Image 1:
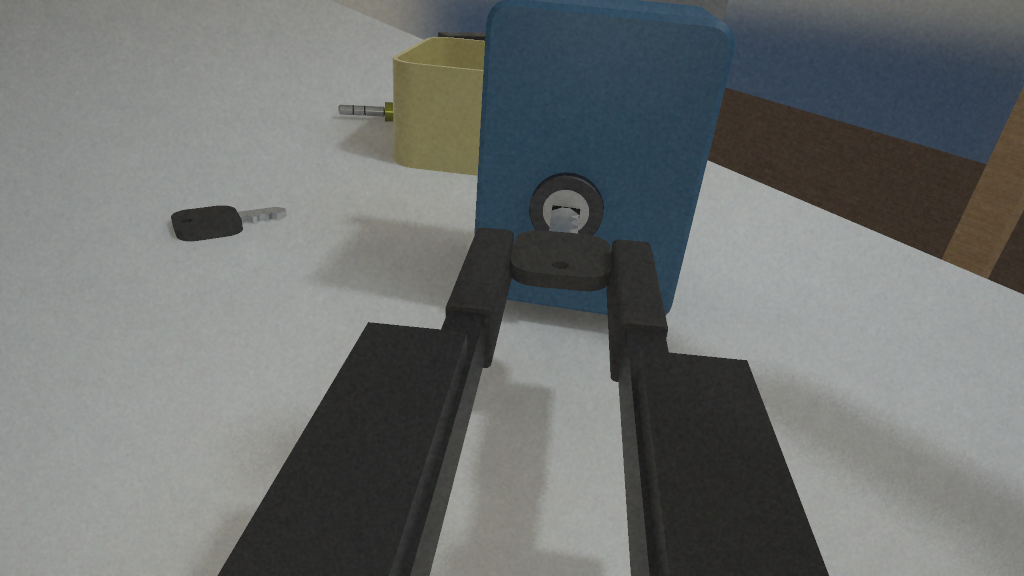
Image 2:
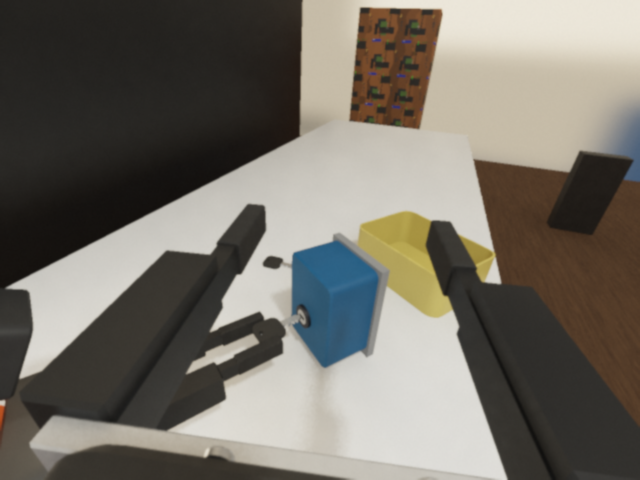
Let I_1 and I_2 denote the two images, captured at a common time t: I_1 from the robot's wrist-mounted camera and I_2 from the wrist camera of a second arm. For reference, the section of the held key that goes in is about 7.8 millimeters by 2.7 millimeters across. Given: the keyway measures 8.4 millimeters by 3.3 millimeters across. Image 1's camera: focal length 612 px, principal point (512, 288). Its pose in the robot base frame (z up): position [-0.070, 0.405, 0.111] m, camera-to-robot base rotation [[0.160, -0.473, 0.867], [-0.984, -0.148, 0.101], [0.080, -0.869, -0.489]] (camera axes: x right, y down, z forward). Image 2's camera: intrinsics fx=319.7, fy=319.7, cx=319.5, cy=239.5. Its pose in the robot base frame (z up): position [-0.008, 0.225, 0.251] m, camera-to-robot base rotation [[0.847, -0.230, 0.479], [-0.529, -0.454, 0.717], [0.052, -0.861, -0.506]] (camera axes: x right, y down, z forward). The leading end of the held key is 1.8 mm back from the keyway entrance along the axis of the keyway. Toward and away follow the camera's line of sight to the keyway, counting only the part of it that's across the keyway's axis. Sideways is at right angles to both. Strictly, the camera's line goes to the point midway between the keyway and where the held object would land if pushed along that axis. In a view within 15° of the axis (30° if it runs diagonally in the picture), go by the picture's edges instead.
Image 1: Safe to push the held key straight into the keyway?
No. Swing the held key's tail end 3° left, pivoting on its tip. Shift the held key 1 mm away from the camera. Then slide it straight in.
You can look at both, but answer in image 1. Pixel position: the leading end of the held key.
(565, 212)
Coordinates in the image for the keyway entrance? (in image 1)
(565, 212)
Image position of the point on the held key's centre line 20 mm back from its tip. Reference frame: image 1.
(562, 240)
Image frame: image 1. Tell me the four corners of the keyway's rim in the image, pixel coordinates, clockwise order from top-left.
(552, 204), (580, 208), (579, 219), (551, 215)
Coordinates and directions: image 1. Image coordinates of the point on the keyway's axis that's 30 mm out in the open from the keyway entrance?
(556, 254)
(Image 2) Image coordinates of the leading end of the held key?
(300, 317)
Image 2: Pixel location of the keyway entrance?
(301, 316)
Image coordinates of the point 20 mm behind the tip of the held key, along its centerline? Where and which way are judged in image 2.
(280, 325)
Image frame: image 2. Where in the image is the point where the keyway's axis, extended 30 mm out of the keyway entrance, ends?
(271, 328)
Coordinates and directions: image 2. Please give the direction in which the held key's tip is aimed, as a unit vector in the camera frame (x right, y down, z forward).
[0.82, -0.25, 0.51]
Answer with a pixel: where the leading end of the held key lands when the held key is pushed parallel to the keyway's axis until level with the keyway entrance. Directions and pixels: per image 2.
(301, 316)
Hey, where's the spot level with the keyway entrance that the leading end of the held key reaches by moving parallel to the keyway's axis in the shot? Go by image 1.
(565, 210)
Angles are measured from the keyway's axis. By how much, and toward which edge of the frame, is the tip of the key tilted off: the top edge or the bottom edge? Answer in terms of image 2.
2° toward the top edge
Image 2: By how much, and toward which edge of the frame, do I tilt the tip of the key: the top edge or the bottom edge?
2° toward the bottom edge
